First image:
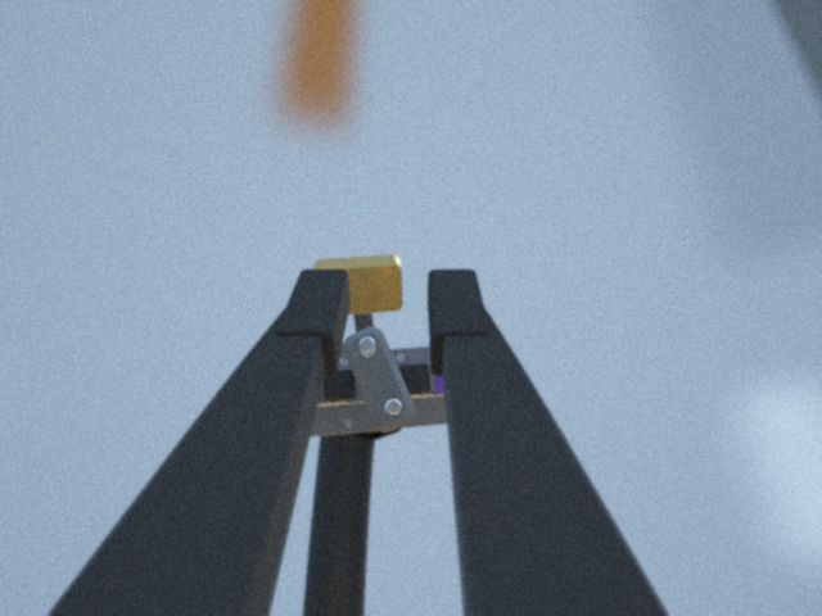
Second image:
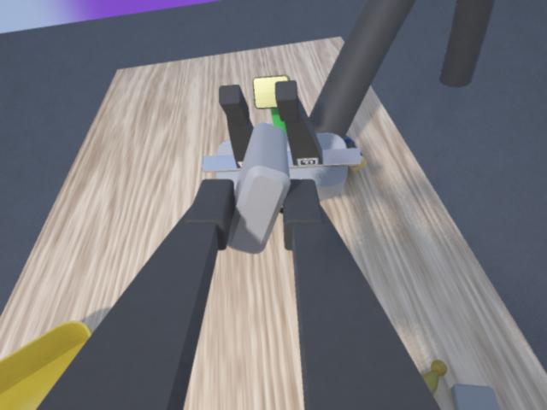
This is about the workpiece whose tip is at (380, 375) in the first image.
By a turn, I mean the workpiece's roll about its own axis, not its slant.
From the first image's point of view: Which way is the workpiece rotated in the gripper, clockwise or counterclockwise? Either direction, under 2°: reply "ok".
counterclockwise
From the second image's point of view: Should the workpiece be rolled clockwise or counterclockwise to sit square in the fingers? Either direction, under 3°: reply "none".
counterclockwise
